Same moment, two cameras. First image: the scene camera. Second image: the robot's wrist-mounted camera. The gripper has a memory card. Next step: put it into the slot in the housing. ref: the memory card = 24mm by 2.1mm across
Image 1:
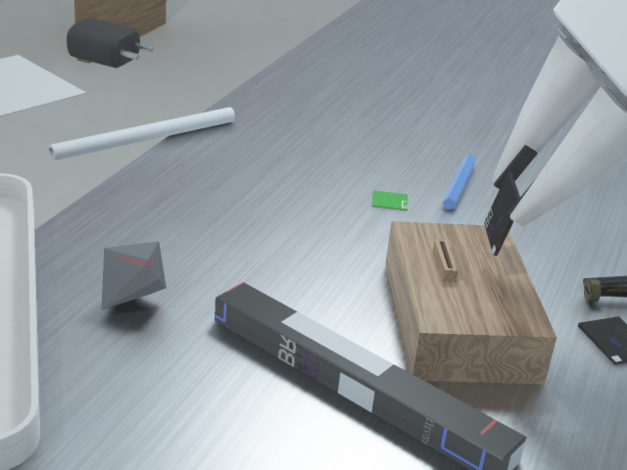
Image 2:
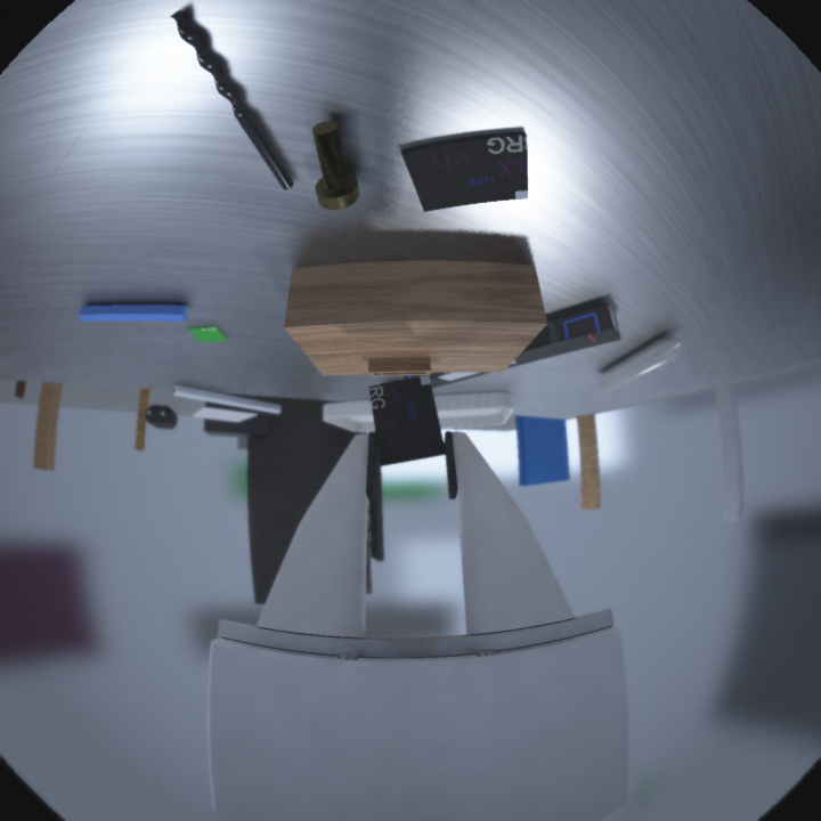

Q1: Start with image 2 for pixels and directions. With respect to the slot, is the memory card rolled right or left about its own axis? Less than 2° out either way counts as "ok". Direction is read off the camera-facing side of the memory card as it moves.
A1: ok

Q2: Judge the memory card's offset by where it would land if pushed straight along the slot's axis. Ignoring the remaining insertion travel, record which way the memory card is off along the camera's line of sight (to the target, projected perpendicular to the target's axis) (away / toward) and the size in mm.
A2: Toward, 20.1 mm

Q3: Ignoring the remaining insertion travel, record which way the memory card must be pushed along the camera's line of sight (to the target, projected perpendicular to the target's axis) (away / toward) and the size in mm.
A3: Away, 20.1 mm

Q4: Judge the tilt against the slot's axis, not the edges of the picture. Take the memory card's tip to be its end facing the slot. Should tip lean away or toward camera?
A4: toward

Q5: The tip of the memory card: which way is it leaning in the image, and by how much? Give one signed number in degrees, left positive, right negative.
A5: 8°
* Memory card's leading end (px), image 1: (490, 239)
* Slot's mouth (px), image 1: (446, 254)
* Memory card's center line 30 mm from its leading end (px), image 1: (513, 190)
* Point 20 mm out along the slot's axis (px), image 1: (452, 218)
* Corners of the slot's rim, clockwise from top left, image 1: (439, 241), (444, 241), (453, 268), (448, 268)
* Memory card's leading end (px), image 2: (398, 381)
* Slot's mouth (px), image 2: (399, 373)
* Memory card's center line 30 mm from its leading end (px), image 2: (412, 455)
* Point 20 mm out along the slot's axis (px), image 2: (400, 416)
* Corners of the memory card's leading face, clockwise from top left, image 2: (368, 385), (429, 374), (428, 377), (369, 387)
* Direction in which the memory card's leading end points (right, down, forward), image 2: [-0.18, -0.93, 0.32]
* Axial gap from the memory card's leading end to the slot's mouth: 9.3 mm
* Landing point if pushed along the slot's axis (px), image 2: (398, 358)
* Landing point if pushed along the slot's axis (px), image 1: (486, 256)
